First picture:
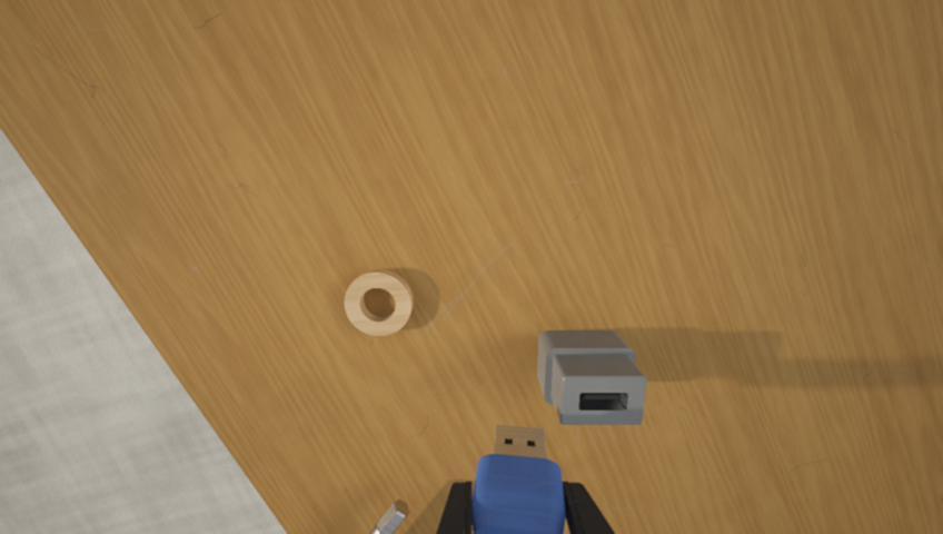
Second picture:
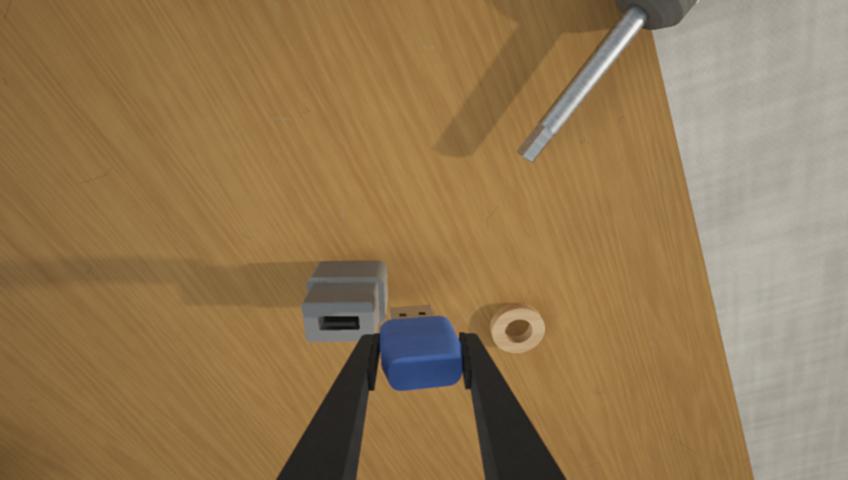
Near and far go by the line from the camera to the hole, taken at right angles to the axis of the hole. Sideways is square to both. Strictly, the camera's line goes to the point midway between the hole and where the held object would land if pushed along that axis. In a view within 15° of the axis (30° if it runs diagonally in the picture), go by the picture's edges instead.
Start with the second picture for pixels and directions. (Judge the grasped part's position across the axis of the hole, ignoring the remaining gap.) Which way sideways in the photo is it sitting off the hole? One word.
right
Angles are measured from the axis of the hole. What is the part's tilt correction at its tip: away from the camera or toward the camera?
The tip needs 8° toward the camera.
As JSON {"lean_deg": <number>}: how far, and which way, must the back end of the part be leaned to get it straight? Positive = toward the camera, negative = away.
{"lean_deg": -8}
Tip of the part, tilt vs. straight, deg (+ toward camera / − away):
-8°
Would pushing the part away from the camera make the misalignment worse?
No
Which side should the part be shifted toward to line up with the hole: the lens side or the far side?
the far side
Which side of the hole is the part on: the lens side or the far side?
the lens side
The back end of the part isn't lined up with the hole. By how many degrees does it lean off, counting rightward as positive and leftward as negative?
+6°
